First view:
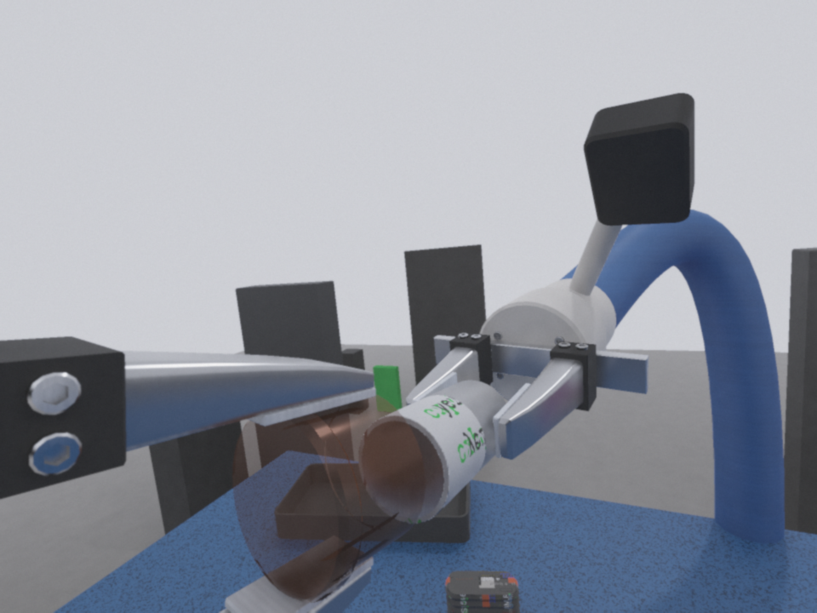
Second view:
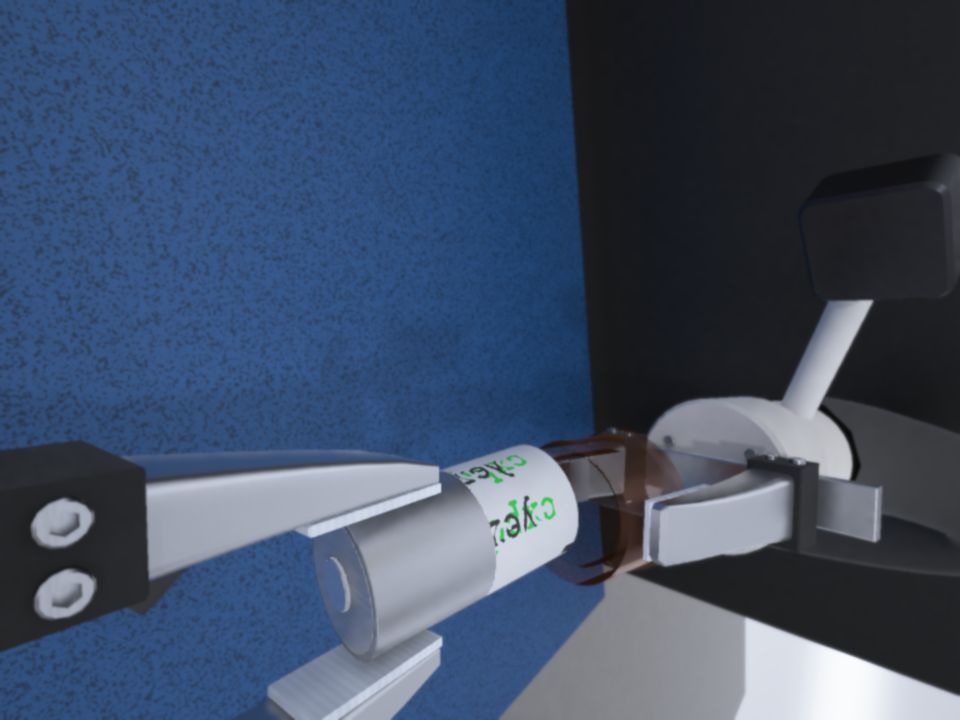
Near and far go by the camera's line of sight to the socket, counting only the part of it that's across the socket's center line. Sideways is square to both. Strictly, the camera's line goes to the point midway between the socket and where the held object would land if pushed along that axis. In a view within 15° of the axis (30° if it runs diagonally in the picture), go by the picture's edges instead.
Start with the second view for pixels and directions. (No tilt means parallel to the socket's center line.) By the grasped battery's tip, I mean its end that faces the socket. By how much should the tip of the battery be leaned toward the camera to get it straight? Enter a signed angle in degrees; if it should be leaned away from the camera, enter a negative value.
-3°

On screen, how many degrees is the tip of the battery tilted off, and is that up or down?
8°, up

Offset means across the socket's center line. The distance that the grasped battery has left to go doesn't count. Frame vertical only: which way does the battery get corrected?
Toward the bottom

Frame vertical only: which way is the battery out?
Toward the top

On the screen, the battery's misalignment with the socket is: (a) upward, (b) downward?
(a) upward

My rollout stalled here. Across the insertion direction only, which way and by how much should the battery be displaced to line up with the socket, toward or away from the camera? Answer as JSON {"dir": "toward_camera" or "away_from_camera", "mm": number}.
{"dir": "toward_camera", "mm": 2}

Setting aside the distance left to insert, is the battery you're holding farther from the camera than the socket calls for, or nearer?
Farther

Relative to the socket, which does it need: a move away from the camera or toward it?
toward
